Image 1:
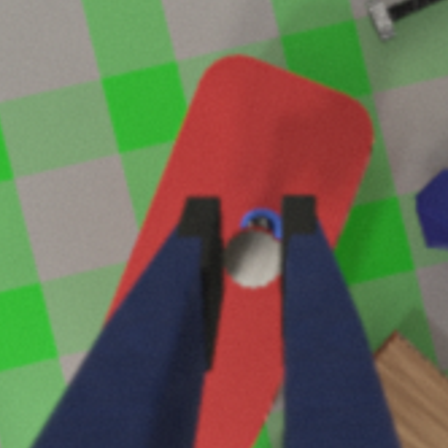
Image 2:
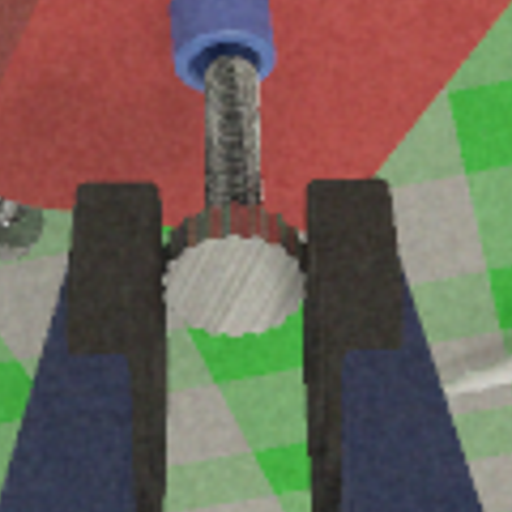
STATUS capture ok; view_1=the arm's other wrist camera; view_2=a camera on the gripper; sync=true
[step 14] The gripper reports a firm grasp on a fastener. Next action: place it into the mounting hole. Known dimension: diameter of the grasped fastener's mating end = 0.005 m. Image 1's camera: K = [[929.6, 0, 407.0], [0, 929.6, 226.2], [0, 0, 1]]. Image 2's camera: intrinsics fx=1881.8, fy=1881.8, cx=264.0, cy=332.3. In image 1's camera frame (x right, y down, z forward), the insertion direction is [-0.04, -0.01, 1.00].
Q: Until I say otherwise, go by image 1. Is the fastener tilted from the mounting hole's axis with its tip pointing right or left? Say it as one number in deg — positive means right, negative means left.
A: -4.2
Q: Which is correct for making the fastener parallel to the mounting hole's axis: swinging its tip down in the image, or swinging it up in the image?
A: down
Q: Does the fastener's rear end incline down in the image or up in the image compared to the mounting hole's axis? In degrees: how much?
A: down, 13.2°
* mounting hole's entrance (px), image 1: (260,229)
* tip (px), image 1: (258,226)
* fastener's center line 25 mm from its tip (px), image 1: (253,256)
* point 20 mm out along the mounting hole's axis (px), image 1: (249,230)
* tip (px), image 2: (231,75)
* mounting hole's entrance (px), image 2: (225,65)
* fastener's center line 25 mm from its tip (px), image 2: (234,270)
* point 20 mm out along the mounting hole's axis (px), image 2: (244,251)
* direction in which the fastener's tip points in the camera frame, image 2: [-0.02, -0.74, 0.68]
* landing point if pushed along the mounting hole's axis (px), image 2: (230,69)
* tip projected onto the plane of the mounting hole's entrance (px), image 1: (258,226)
